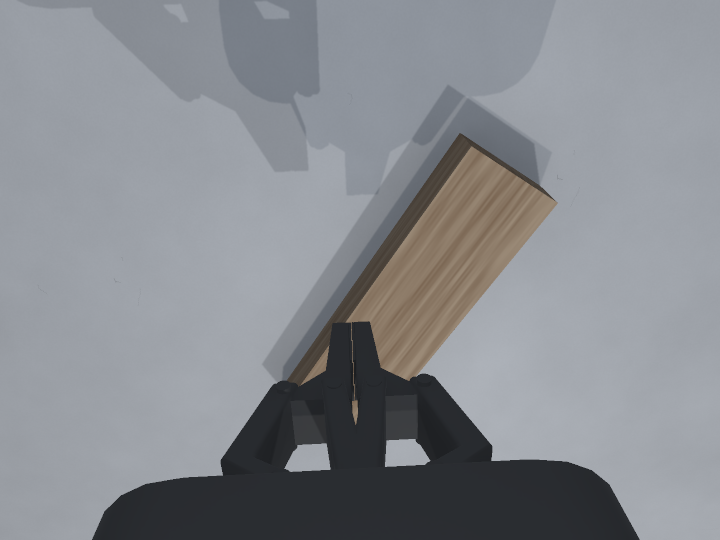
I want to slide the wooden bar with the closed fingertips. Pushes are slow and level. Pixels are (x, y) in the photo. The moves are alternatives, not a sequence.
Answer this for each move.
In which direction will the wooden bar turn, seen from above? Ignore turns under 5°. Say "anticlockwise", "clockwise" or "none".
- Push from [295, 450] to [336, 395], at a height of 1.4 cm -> none
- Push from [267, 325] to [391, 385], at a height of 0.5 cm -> anticlockwise
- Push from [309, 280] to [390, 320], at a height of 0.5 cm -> anticlockwise
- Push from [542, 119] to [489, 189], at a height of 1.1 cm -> none
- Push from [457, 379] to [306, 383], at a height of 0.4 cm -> clockwise
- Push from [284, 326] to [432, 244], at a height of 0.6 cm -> clockwise
